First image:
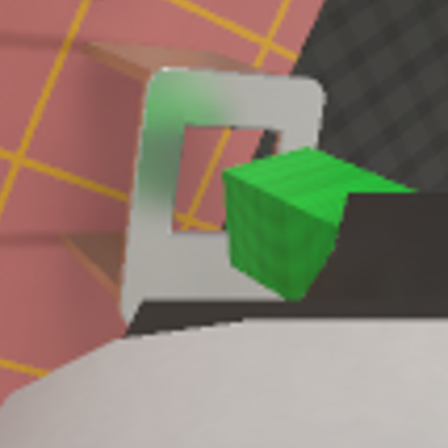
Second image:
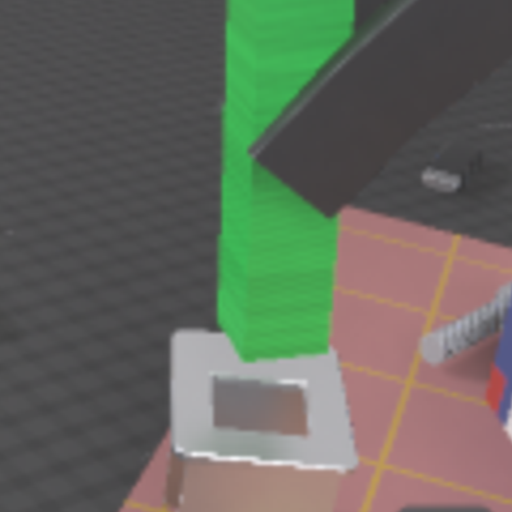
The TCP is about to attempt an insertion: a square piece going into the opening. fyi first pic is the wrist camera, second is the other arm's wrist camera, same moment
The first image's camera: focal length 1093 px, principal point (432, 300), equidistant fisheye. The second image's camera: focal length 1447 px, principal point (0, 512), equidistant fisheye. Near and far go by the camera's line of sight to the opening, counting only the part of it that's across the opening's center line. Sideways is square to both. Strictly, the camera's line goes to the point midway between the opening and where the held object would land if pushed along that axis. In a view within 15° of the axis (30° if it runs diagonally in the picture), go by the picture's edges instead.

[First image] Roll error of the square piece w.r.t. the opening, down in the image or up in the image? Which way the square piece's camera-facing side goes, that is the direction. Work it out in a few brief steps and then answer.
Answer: Across its leading end, its midline runs from (265, 157) to (272, 251)
Matched to the opening, that would run from (276, 156) to (261, 253)
So it's rolled about 14° down in the image
So: down

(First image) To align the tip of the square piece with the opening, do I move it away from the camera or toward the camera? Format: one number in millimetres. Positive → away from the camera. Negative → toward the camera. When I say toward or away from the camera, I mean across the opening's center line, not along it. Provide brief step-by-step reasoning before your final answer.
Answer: The first image: leading end at (268, 205), opening at (228, 182)
The second image: leading end at (271, 336), opening at (260, 403)
Let g be the gap along the axis, d the offset away from the first image's camera, and s the offset downward in the first image
s ≈ -0.1 mm
In the first image it looks 9.1 mm out along the axis: 0.51 g + 0.86 d = 9.1
In the second image it looks 15.0 mm out along the axis: 0.85 g + 0.15 d + 0.5 s = 15.0
Solving: g = 17.7 mm, d = 0.1 mm
So: -0.1
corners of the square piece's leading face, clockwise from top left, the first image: (222, 170), (307, 146), (312, 238), (230, 265)
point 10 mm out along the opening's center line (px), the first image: (250, 195)
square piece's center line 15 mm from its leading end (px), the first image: (314, 228)
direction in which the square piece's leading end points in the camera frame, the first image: [-0.66, -0.34, 0.67]
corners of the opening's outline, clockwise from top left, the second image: (211, 373), (304, 383), (312, 435), (213, 426)
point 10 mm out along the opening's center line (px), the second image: (267, 366)
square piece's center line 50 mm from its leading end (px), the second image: (284, 123)
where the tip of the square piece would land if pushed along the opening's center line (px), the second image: (260, 403)
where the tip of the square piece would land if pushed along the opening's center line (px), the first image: (228, 181)
